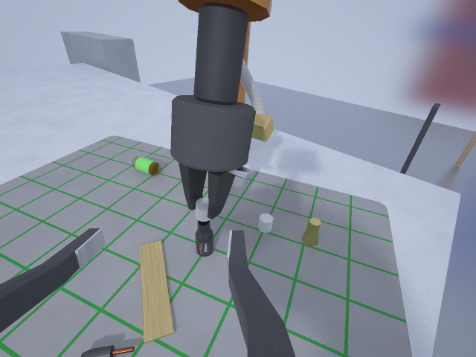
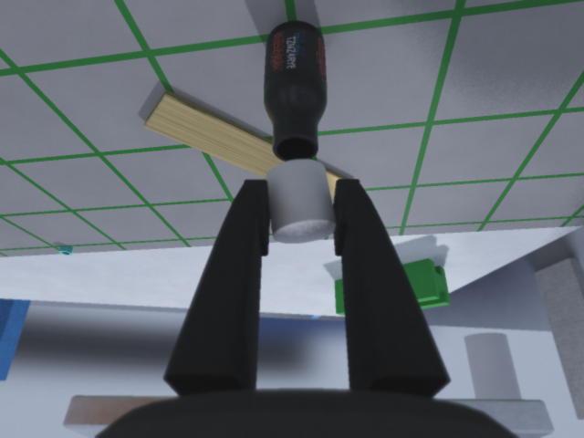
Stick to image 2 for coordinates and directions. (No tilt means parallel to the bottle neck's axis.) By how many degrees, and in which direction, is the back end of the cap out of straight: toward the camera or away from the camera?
5°, away from the camera

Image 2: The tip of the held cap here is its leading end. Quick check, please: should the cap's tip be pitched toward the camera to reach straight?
No

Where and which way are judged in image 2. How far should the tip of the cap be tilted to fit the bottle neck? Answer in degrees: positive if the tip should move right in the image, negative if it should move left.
+9°

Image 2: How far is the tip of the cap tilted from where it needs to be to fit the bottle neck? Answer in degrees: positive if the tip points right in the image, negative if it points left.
-9°
